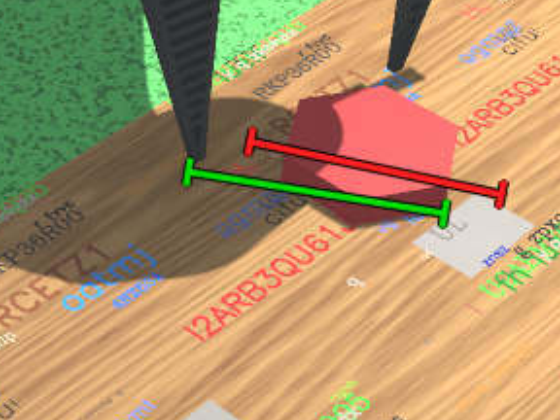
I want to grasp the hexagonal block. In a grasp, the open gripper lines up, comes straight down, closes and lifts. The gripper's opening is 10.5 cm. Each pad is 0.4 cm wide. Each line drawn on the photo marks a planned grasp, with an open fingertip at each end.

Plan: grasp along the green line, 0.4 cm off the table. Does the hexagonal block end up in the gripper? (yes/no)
no
